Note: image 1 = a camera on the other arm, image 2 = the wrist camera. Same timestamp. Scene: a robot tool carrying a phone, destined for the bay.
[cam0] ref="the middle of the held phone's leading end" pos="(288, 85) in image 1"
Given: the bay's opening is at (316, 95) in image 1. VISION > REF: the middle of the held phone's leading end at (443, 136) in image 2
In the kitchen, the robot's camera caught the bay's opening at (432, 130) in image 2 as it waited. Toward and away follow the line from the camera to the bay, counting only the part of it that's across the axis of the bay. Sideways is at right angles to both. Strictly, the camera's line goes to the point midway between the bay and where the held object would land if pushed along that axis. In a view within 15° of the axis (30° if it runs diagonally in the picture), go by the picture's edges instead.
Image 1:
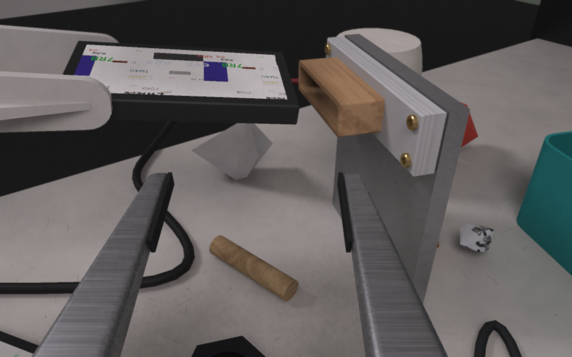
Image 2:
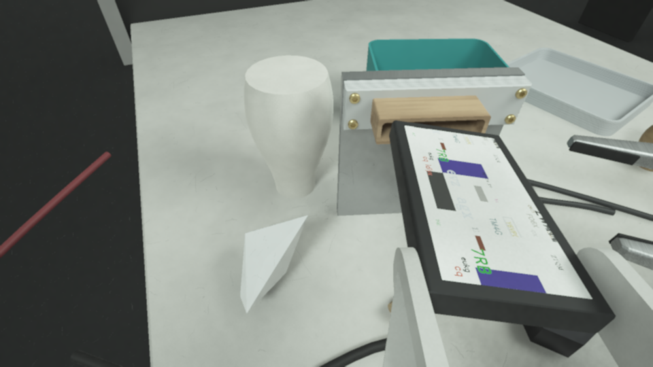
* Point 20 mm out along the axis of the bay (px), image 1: (280, 99)
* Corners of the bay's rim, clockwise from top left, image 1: (300, 65), (338, 107), (336, 131), (299, 86)
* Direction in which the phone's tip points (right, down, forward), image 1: [0.98, 0.00, 0.19]
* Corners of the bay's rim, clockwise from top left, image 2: (382, 122), (486, 119), (479, 137), (380, 141)
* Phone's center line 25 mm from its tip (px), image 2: (454, 162)
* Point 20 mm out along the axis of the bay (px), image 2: (442, 152)
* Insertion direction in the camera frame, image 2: [-0.06, -0.70, 0.72]
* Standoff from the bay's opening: 16 mm
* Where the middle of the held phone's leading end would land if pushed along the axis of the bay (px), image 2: (435, 119)
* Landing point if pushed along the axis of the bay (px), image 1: (317, 82)
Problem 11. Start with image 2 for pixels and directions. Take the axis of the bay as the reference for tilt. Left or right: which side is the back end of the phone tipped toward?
Left
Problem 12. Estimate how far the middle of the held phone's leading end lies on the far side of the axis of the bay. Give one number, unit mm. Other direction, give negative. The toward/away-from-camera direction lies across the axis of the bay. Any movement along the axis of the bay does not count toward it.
-6
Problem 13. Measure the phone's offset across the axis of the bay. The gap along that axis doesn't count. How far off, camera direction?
6 mm too close to the camera.
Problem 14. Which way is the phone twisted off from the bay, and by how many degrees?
Clockwise, 7°
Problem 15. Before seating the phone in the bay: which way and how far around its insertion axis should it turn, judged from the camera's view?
counterclockwise 7°
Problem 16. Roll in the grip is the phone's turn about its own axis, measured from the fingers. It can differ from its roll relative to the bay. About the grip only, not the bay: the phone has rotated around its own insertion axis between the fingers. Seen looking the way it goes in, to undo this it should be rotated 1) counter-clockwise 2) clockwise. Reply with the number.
1
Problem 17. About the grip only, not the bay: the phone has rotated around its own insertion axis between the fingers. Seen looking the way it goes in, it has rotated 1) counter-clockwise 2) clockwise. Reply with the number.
2
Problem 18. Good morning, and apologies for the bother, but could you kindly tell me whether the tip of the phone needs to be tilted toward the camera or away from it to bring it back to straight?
Toward
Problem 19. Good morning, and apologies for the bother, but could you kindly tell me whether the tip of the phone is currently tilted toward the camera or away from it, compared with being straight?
Away
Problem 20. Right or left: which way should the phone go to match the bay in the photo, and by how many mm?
Left, 4 mm
